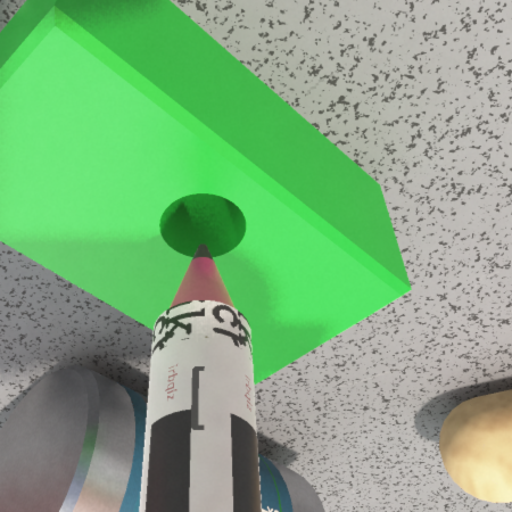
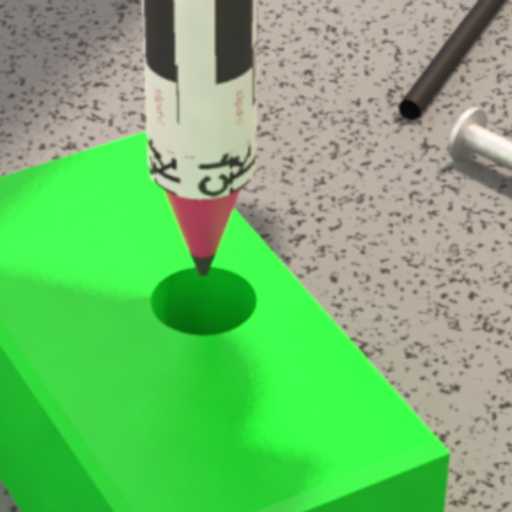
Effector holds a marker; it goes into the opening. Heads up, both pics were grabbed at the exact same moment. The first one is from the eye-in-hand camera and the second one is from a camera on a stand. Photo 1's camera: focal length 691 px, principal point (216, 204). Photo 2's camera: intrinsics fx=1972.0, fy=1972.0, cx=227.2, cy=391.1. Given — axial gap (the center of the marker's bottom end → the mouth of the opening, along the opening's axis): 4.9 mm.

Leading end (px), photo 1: (202, 246)
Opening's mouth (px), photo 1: (203, 227)
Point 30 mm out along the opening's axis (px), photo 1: (201, 370)
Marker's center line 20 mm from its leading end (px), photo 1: (202, 341)
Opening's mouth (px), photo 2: (203, 300)
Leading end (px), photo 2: (203, 273)
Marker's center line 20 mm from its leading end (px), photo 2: (201, 156)
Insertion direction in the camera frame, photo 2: [0.00, 0.73, 0.68]
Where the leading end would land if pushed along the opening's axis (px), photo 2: (203, 300)
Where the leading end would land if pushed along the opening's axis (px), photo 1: (202, 227)

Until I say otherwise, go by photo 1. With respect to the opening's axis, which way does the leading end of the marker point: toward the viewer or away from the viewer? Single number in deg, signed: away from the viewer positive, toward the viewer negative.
0

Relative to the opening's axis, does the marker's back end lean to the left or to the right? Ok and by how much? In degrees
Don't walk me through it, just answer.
0°

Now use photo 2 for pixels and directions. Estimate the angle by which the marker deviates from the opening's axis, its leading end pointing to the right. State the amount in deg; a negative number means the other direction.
0
